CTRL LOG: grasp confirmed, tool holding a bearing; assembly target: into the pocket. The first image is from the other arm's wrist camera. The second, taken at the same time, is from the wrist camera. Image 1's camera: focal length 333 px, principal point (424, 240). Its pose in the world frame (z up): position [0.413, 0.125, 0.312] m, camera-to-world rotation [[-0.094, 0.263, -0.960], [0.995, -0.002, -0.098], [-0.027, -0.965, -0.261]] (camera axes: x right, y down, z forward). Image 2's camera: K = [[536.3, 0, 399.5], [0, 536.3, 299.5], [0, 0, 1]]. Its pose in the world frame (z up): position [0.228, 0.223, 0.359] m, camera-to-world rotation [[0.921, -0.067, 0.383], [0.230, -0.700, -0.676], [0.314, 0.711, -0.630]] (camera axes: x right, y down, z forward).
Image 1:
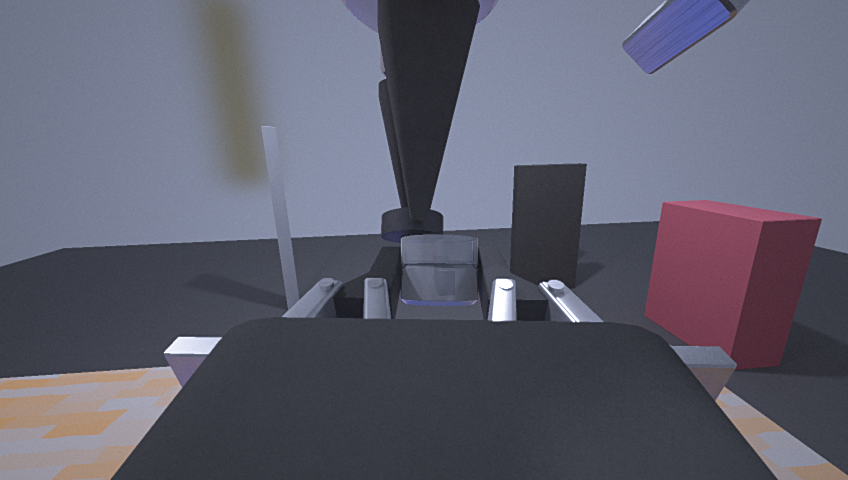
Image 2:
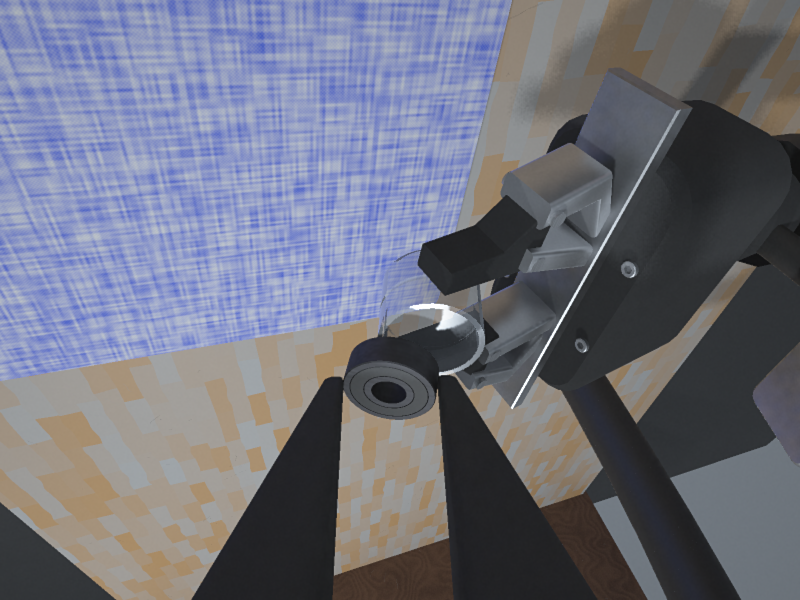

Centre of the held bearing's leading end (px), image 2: (393, 367)
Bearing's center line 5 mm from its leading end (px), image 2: (391, 381)
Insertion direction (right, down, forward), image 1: [-0.01, 0.99, -0.10]
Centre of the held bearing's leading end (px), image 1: (412, 237)
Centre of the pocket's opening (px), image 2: (430, 342)

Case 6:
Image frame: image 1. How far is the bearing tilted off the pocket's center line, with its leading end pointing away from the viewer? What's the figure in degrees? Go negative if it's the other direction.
-6

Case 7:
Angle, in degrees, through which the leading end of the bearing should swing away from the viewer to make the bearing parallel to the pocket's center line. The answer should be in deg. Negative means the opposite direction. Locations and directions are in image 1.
+6
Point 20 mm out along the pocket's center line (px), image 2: (431, 403)

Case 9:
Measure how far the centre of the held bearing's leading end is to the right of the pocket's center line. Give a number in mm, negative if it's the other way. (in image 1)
-10.6

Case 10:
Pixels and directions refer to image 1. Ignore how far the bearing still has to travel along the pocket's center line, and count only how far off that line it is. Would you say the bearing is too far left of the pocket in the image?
Yes
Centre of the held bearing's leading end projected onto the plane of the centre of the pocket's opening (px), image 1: (412, 240)
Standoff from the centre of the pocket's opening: 1.5 mm

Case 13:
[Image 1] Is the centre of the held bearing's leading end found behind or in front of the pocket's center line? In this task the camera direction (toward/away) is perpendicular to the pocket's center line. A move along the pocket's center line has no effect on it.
Behind

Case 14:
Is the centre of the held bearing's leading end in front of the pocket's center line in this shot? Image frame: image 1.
No
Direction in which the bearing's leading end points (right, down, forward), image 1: [0.00, 0.98, -0.21]
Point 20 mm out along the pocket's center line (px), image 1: (439, 187)
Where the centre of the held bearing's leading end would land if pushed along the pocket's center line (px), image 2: (394, 363)
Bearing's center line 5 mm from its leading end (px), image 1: (412, 225)
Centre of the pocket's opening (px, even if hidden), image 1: (439, 238)

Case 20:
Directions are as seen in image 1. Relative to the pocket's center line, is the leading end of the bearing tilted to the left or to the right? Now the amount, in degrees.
1 degree right

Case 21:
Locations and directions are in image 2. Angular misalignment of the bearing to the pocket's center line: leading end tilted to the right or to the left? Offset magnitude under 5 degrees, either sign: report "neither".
Right

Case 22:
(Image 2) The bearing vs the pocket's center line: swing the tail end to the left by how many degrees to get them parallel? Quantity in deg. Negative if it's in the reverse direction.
-6
